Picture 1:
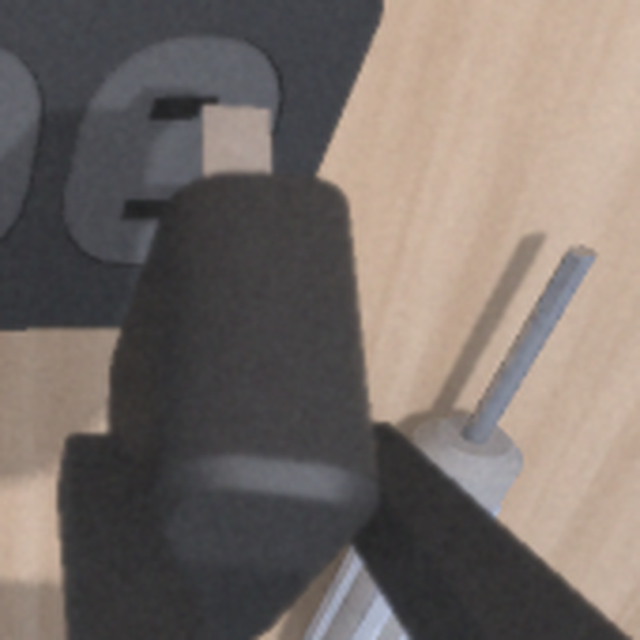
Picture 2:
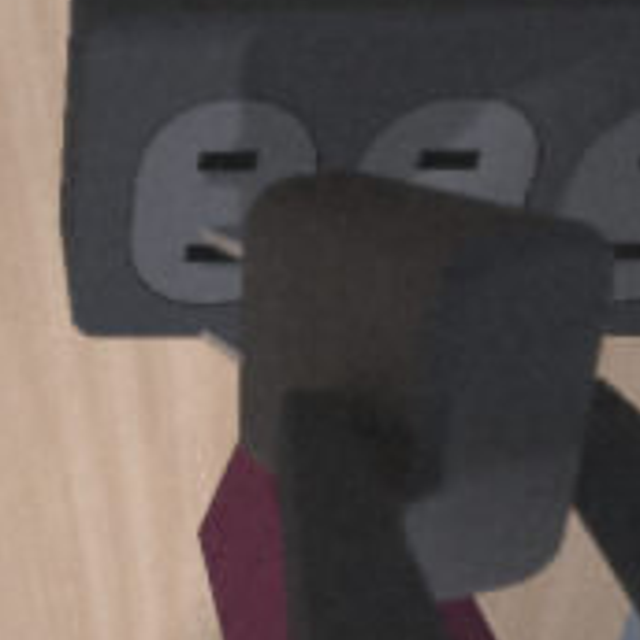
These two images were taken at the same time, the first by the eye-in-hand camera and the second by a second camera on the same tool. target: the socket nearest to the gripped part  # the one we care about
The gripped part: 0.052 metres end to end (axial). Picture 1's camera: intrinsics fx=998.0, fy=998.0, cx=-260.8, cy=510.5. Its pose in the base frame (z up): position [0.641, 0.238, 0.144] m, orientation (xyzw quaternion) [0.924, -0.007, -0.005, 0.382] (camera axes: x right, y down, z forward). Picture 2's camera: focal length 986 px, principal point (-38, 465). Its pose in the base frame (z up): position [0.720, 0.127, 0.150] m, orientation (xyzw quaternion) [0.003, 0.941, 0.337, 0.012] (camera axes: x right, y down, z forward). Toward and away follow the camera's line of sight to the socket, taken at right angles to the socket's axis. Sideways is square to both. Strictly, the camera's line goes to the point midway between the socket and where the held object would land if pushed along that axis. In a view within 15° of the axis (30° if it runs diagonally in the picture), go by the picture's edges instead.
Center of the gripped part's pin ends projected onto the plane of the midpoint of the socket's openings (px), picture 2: (210, 243)
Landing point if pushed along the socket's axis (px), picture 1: (184, 120)
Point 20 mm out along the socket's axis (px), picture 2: (252, 284)
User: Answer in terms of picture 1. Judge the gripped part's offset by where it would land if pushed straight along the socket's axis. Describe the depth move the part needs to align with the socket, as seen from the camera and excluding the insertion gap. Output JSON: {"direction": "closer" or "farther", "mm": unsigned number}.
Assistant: {"direction": "farther", "mm": 3}
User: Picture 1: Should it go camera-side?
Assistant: No.
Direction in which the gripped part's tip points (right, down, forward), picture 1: [0.22, -0.85, 0.48]
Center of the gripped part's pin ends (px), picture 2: (225, 281)
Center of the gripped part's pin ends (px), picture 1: (214, 160)
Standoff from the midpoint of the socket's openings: 1.0 cm
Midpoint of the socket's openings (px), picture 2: (220, 208)
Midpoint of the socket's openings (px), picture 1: (167, 161)
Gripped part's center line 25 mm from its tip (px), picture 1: (216, 337)
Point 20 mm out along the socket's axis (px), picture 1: (224, 248)
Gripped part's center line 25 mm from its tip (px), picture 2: (332, 337)
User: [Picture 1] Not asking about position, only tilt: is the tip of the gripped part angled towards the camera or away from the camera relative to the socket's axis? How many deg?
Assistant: 2 degrees towards
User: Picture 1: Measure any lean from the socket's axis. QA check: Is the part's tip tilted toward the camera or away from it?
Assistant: The tip is tilted 2° toward the camera.
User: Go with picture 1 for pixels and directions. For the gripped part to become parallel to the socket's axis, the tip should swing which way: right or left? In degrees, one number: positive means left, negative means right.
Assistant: 20
